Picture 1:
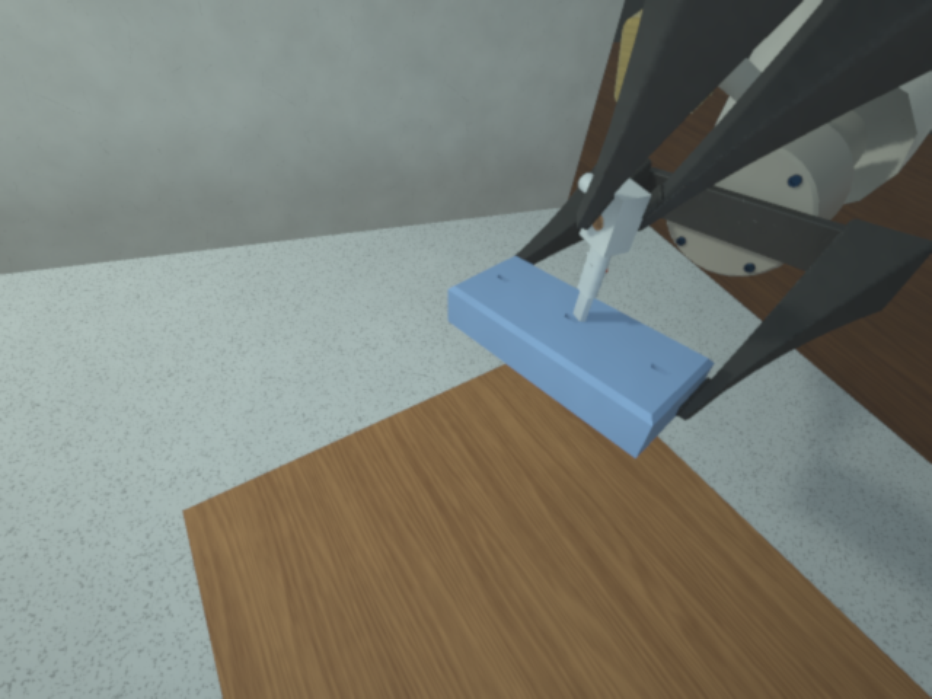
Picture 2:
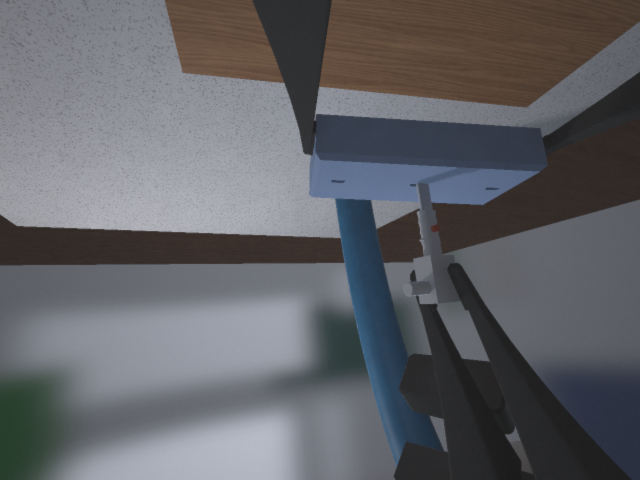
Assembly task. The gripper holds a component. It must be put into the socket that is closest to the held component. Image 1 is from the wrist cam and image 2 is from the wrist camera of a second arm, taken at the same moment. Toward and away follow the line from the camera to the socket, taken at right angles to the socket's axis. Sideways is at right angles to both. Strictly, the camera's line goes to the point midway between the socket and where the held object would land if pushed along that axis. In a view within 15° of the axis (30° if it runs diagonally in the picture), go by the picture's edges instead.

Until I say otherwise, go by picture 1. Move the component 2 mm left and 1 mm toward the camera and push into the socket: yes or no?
No. Tilt the component's back end 4° left and 5° away from the camera, pivoting on its tip. Roll it 20° counterclockwise, as seen from its back end. Then make that move, and guide it straight in.
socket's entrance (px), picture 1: (571, 318)
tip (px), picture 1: (578, 316)
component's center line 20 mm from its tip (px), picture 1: (596, 265)
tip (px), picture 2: (421, 184)
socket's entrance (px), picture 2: (416, 185)
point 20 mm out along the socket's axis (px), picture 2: (420, 235)
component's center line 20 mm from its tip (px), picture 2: (429, 236)
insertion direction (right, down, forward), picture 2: [0.01, -0.97, 0.25]
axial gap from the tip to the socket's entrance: 0 mm
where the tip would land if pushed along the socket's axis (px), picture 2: (421, 183)
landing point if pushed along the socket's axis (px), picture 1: (578, 317)
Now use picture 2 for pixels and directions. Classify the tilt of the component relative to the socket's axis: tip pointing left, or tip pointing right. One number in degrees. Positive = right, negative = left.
-4
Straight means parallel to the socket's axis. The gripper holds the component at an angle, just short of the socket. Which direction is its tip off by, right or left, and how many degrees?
Left, 4 degrees
